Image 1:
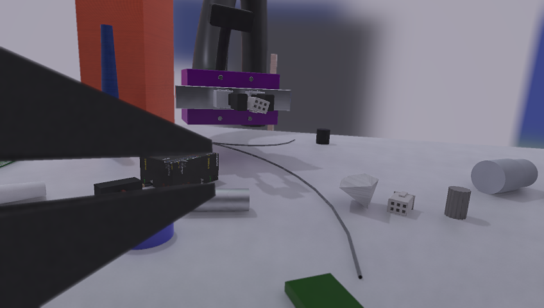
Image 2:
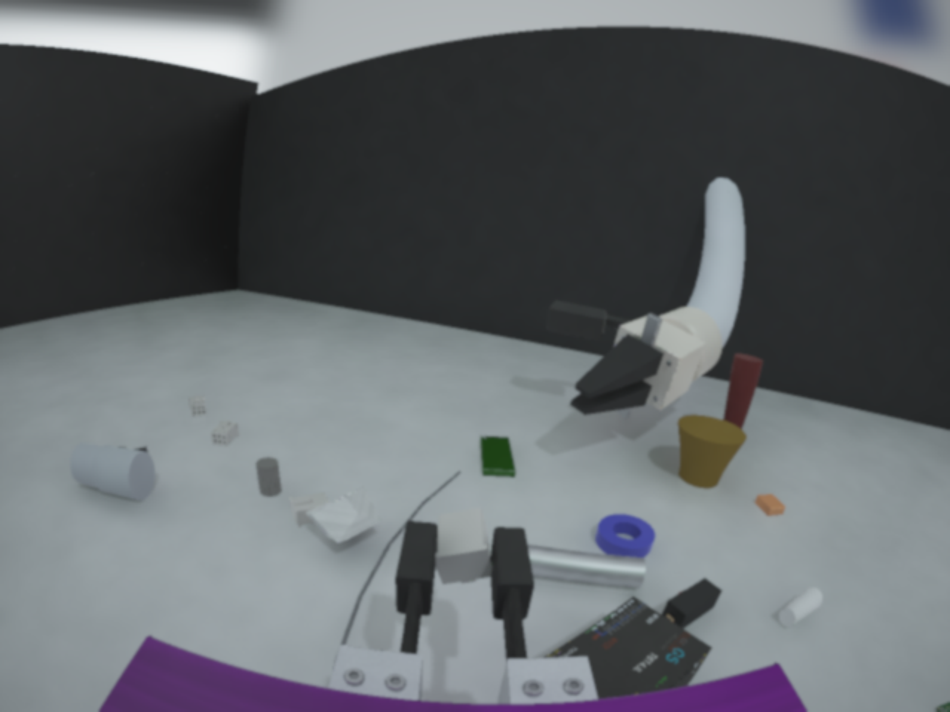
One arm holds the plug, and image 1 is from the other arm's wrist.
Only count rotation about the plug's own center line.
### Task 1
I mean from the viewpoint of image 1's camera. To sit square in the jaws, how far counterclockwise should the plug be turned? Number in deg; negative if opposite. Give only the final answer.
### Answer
17

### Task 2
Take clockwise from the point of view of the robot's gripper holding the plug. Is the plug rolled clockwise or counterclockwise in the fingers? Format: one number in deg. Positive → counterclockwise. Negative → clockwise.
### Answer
17

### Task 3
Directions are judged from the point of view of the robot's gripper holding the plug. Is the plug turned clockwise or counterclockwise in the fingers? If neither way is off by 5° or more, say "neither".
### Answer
Counterclockwise
